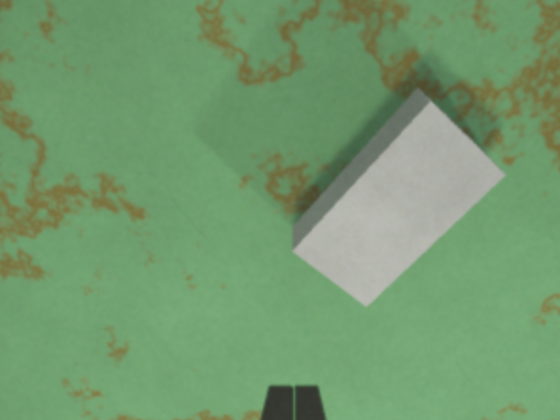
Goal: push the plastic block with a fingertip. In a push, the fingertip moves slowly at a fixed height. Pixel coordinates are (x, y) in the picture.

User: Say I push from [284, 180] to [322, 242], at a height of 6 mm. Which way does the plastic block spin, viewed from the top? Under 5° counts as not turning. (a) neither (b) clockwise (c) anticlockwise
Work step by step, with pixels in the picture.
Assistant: In the picture, it goes mostly down.
The center of mass is at [390, 202]. Projected to the push's height, it's at [388, 196].
The push's line passes left of the center of mass.
Pushing down, left of the center of mass, turns it counterclockwise.
Answer: c
